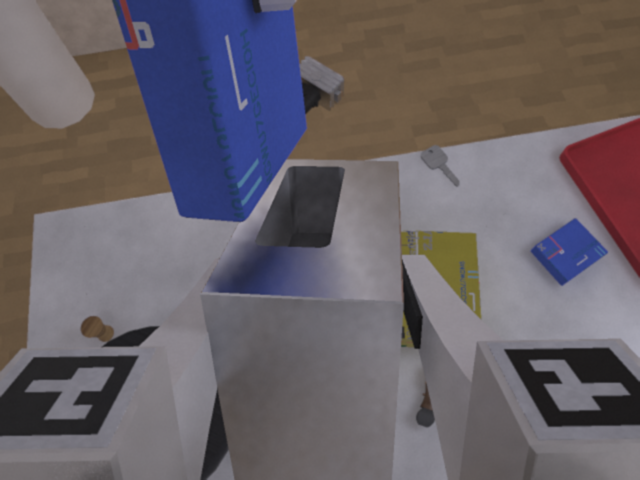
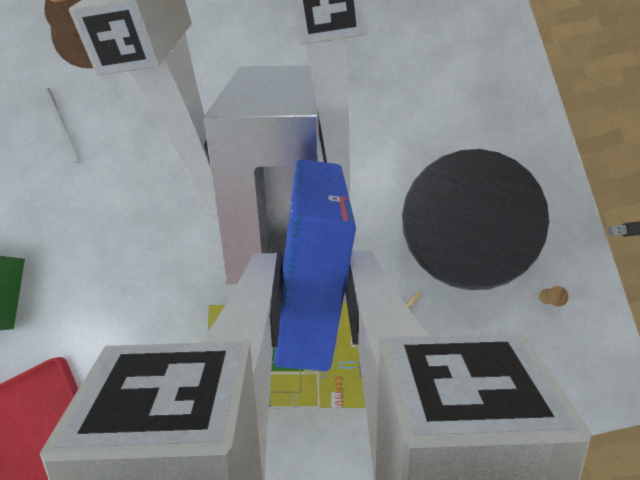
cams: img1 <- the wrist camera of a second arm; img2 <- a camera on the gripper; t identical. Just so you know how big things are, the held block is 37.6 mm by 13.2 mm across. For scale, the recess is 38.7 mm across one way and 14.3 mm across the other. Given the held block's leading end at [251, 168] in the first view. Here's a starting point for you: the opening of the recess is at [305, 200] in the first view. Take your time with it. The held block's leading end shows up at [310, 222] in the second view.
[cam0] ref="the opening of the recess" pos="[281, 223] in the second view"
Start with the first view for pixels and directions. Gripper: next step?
Swing the held block's tail end 4 degrees right and 6 degrees away from the camera, pivoting on its leading end. Roll it 9 degrees counterclockwise, as seen from its tail end. Move the held block 1.08 cm right and 0.29 cm away from the camera. Then slide it straight in.
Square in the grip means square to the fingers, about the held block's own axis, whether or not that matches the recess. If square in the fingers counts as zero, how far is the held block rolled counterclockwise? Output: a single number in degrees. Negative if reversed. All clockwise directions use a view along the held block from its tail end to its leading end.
-9
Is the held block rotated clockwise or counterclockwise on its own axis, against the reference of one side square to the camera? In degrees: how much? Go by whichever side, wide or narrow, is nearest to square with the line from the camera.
Clockwise, 27 degrees
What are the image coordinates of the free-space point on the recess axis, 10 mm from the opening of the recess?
[303, 156]
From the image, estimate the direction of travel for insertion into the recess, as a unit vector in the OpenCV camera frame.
[0.03, 0.86, 0.51]
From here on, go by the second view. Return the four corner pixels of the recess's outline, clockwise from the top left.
[253, 166], [301, 165], [305, 273], [263, 273]
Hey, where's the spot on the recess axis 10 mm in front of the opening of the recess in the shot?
[278, 239]
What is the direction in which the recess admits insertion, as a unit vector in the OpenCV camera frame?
[0.02, -0.51, 0.86]
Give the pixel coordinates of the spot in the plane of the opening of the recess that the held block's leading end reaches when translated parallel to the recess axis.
[312, 208]
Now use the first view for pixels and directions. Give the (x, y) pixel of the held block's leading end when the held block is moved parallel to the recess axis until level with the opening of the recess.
[255, 210]
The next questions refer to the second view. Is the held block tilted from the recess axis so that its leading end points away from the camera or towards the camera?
Away
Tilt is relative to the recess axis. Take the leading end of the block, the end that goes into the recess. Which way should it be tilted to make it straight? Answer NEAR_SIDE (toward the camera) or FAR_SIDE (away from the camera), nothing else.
NEAR_SIDE
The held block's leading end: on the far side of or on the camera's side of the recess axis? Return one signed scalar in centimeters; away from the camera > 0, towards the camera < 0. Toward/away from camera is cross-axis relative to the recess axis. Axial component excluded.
-0.67
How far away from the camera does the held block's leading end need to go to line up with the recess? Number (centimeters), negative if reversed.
0.67
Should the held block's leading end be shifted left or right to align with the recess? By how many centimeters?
Left, 0.90 cm
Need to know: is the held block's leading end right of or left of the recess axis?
Right
